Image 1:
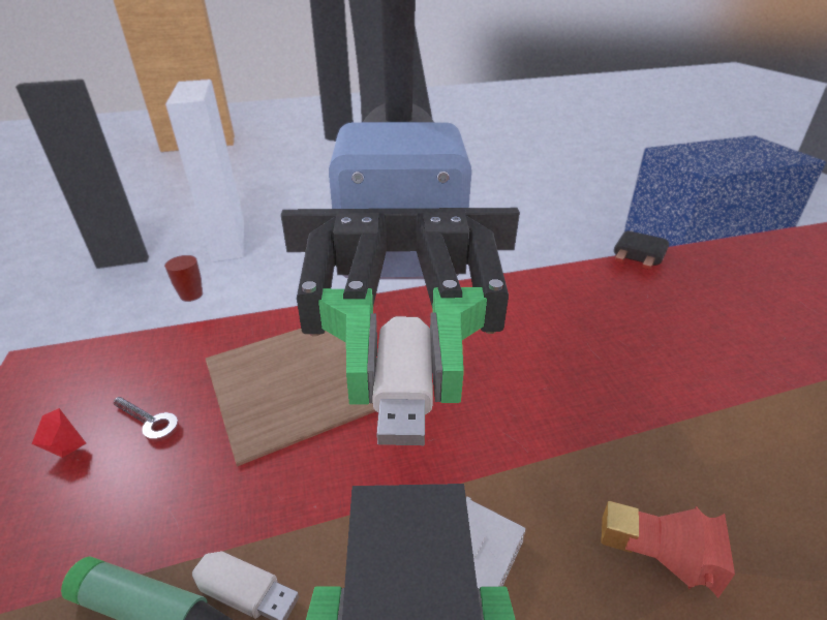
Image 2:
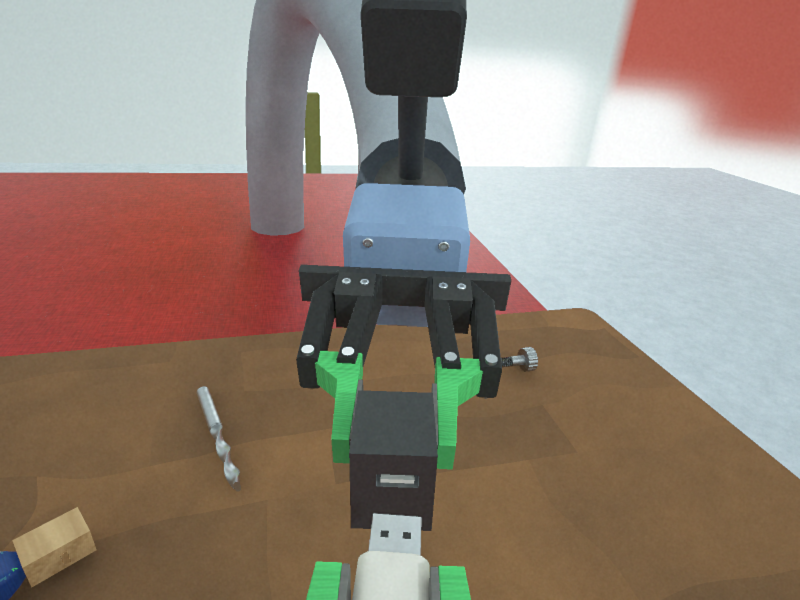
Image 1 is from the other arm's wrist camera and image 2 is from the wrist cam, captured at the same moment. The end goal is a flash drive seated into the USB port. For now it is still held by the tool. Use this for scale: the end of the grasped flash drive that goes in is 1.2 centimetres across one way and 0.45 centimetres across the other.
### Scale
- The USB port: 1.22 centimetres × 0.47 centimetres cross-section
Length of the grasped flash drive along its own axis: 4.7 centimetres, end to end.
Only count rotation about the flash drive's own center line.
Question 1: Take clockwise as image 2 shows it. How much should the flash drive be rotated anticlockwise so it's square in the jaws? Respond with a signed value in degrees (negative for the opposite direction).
0
